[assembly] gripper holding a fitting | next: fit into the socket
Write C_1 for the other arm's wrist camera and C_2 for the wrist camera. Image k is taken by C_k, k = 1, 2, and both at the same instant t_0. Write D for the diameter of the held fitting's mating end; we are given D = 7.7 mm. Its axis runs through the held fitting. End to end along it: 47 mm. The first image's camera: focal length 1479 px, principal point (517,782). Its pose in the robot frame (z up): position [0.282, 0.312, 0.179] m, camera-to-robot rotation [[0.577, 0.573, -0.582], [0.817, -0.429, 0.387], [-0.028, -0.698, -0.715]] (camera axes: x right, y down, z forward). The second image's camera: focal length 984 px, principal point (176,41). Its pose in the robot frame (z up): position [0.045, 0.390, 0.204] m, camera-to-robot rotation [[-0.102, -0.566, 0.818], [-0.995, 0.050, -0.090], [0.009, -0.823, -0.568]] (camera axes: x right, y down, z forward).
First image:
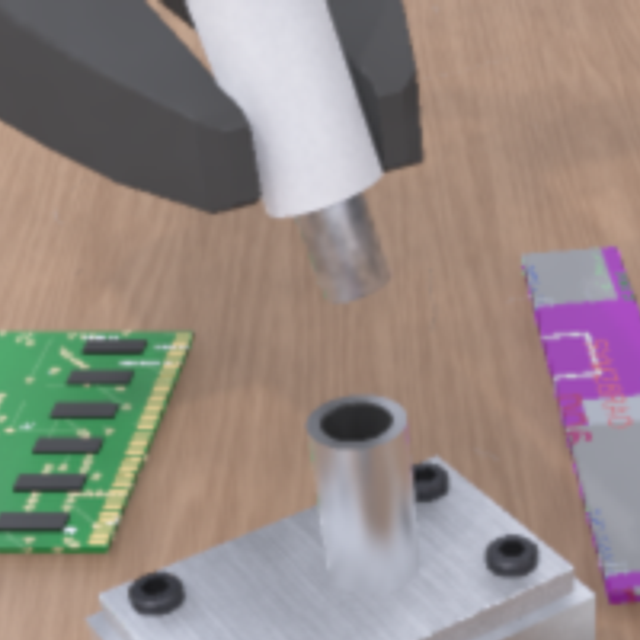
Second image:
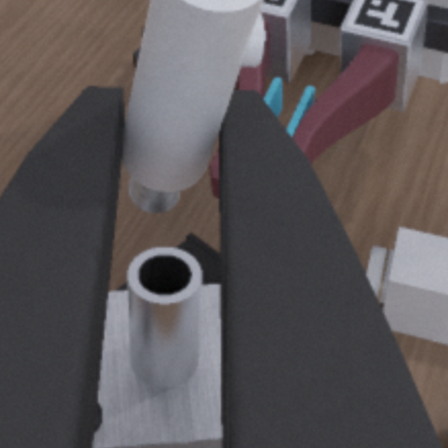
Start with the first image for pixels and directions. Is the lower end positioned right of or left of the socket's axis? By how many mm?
2 mm right
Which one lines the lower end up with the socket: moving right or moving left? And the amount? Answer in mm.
2 mm left
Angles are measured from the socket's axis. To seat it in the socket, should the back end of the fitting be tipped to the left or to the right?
right
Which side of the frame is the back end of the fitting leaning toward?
Left
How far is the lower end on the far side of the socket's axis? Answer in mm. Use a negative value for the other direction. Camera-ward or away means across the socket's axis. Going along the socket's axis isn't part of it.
-1
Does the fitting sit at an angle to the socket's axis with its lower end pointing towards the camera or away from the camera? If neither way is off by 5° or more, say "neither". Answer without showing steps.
Towards
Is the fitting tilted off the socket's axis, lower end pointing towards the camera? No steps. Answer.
Yes
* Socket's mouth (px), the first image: (356,421)
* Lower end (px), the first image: (359,288)
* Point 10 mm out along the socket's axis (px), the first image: (346,341)
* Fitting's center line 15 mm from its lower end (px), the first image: (307,144)
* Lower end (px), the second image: (154,191)
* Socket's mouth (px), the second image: (164,274)
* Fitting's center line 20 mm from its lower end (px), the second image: (175,112)
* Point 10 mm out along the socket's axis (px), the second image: (164,228)
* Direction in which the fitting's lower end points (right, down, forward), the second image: [-0.16, 0.64, 0.76]
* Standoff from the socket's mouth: 16 mm
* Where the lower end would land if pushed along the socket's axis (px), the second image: (154,268)
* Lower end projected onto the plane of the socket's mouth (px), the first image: (374,422)
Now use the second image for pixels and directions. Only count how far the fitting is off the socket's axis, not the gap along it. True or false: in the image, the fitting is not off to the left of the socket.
False
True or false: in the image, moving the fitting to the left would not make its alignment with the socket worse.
False
